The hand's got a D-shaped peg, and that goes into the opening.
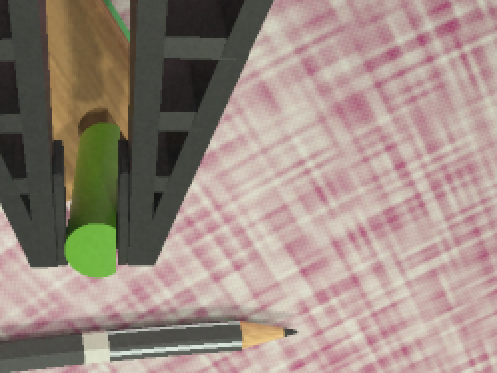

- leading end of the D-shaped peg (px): [104, 145]
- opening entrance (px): [102, 129]
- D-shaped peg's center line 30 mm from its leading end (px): [98, 230]
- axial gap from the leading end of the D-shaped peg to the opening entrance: 12 mm
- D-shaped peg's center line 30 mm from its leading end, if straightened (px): [122, 219]
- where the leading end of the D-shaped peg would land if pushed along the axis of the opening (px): [99, 122]
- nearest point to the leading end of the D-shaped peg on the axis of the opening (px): [108, 152]
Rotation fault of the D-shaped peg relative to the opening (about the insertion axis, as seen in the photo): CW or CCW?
CW
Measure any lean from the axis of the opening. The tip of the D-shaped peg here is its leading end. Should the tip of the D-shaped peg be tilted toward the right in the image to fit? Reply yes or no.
no
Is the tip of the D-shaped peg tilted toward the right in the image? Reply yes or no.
yes
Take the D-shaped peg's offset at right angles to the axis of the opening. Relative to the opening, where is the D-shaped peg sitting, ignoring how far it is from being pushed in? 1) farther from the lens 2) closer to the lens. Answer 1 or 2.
2
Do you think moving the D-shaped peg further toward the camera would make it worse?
Yes
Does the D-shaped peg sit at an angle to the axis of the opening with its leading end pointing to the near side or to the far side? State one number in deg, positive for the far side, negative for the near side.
-2
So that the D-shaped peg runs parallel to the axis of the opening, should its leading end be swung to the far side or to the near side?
far side
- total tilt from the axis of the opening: 7 degrees
